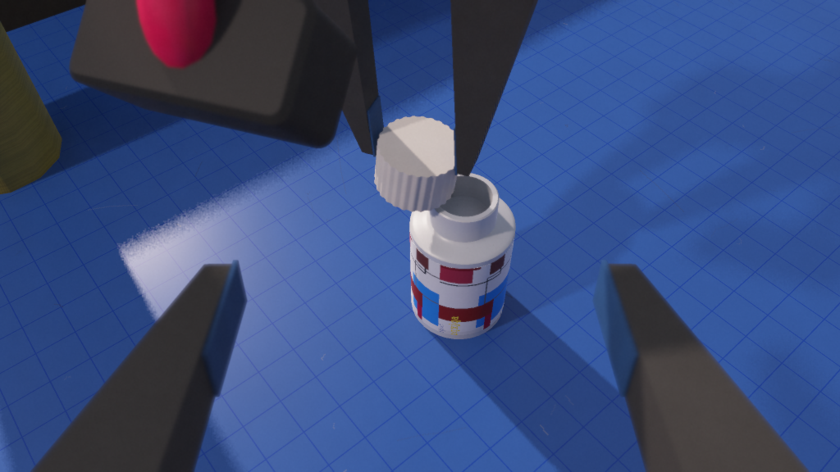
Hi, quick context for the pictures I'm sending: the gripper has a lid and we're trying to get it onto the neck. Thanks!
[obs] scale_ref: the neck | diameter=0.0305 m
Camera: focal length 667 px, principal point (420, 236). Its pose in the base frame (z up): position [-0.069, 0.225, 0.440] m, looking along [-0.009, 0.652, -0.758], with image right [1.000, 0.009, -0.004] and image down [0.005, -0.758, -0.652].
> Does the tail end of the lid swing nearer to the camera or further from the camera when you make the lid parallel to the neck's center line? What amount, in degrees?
further, 3°

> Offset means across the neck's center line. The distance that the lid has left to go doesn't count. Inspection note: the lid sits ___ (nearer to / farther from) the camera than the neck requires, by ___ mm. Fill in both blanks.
Farther from, 3.2 mm

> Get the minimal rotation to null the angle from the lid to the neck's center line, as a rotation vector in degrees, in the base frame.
[-3, -7, 0]

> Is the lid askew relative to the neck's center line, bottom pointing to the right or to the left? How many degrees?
left, 7°

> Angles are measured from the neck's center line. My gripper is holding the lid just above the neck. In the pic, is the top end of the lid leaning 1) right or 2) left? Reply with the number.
1

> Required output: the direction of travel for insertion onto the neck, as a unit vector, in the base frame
[0.00, 0.00, -1.00]

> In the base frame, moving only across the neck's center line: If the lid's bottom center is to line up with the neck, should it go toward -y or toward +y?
-y

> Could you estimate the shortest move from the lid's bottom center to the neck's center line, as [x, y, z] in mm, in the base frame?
[21.8, -3.8, 0.0]
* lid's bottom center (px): (414, 180)
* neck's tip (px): (464, 195)
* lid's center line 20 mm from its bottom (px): (419, 148)
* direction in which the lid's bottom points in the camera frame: [-0.11, 0.60, 0.79]
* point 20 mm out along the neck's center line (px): (466, 162)
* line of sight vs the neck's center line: 44°
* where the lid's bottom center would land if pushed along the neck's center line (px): (414, 189)
